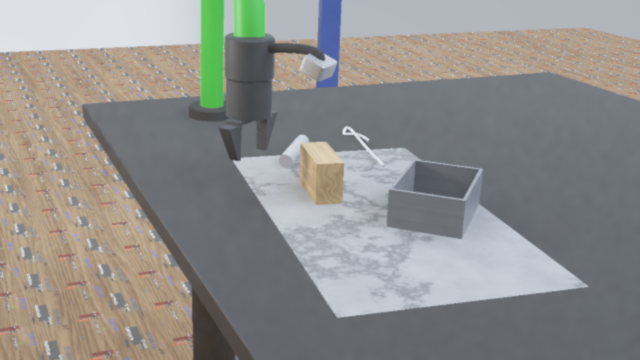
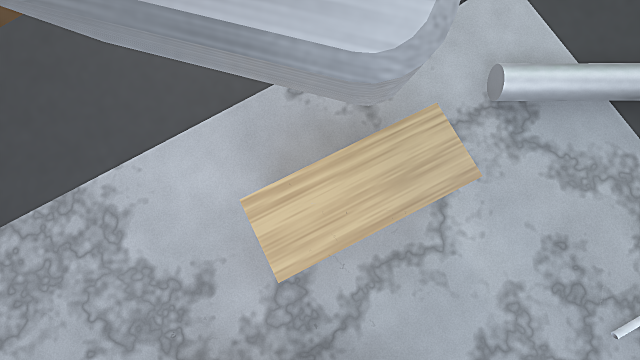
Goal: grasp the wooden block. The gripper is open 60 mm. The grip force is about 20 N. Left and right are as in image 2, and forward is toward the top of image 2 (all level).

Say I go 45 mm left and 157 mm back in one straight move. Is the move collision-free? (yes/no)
no
